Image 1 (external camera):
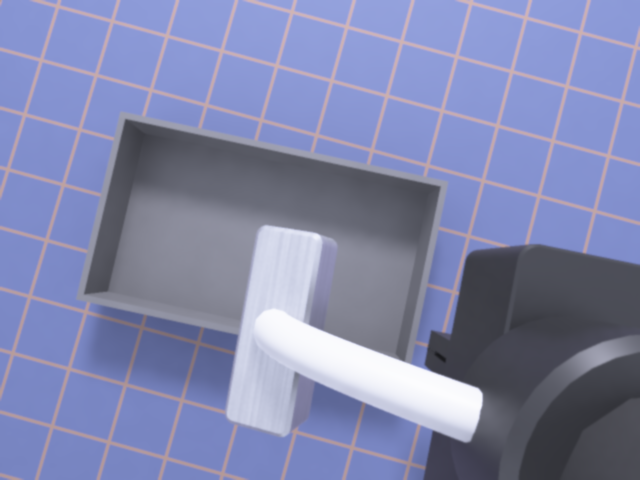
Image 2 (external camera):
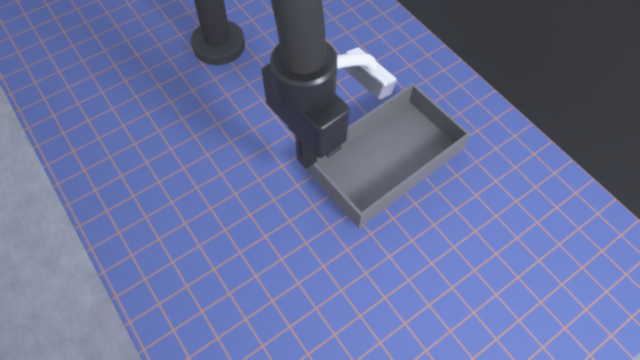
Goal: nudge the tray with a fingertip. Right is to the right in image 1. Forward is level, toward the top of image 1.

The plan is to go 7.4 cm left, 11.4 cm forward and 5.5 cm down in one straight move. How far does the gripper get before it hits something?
About 13.3 cm
